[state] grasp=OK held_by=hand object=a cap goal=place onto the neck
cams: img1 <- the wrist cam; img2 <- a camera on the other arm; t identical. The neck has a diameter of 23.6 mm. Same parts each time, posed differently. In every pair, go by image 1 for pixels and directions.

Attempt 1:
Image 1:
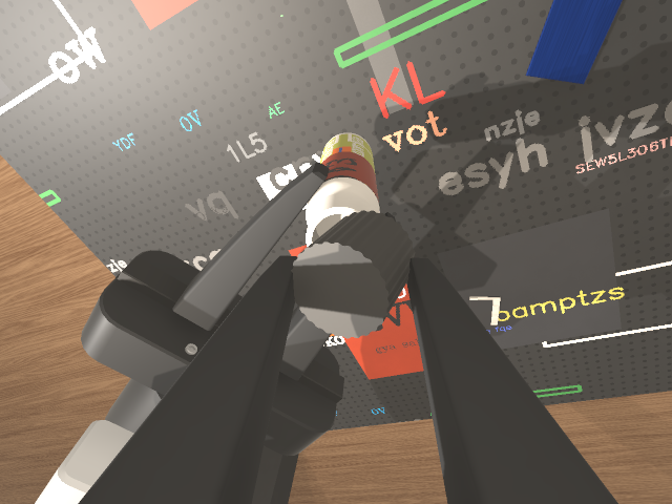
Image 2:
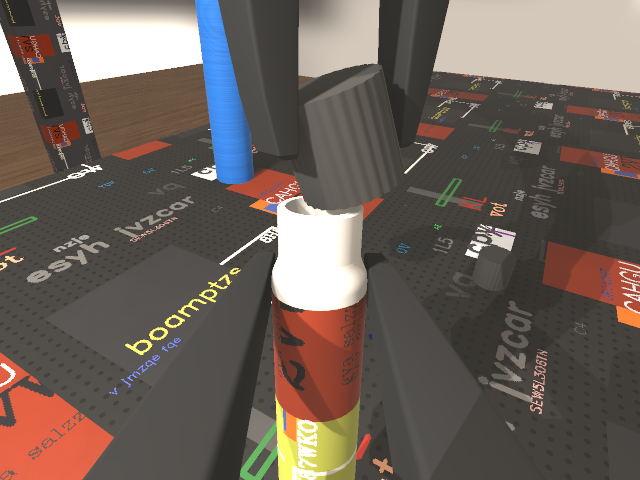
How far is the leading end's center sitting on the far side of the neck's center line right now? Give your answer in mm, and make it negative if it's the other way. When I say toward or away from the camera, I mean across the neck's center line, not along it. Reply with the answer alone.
1.9
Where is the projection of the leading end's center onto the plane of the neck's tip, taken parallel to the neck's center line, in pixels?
(370, 245)
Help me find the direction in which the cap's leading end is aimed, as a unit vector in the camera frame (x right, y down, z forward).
[0.41, -0.39, 0.82]

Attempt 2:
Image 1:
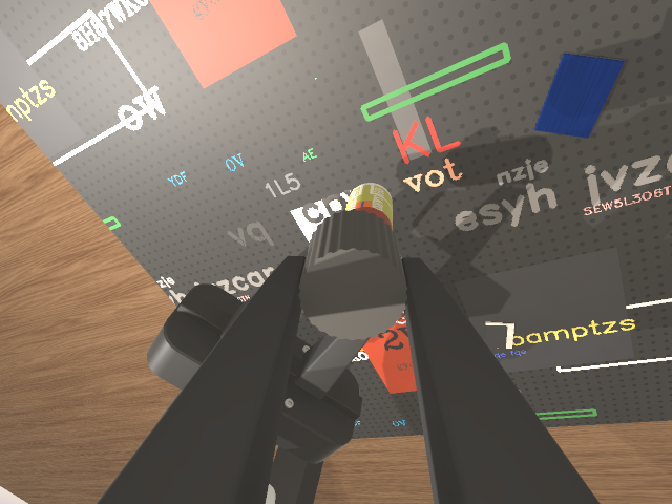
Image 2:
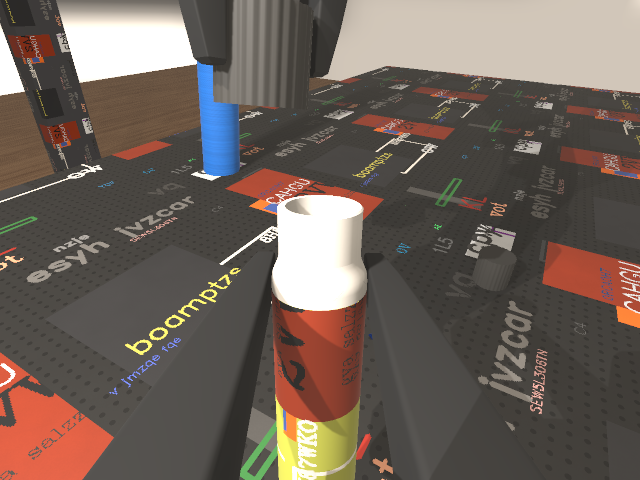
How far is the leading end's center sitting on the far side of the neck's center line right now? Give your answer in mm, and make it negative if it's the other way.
-31.5
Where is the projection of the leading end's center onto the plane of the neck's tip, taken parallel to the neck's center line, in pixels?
(359, 222)
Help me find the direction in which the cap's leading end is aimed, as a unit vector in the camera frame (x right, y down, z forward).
[0.05, -0.46, 0.88]
